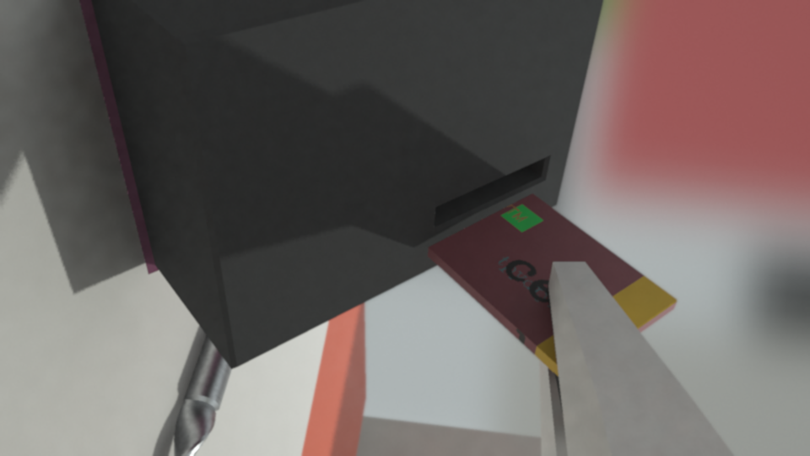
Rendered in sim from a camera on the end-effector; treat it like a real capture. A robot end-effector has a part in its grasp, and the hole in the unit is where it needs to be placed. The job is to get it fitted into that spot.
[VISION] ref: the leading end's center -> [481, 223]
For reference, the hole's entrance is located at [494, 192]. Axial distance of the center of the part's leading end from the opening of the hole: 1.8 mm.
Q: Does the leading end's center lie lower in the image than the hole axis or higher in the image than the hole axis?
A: Lower
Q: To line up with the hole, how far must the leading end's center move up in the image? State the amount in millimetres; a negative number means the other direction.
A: 6
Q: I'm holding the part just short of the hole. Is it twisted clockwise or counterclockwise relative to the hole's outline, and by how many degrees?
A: Counterclockwise, 3.3 degrees.
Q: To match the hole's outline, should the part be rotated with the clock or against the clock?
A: with
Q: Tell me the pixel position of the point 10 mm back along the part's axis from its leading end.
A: [521, 255]
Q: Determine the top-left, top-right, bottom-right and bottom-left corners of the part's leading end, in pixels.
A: [427, 246], [531, 192], [530, 201], [427, 255]
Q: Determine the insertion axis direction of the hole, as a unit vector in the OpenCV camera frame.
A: [-0.62, -0.52, 0.59]
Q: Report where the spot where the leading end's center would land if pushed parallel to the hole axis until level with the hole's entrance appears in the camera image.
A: [474, 217]
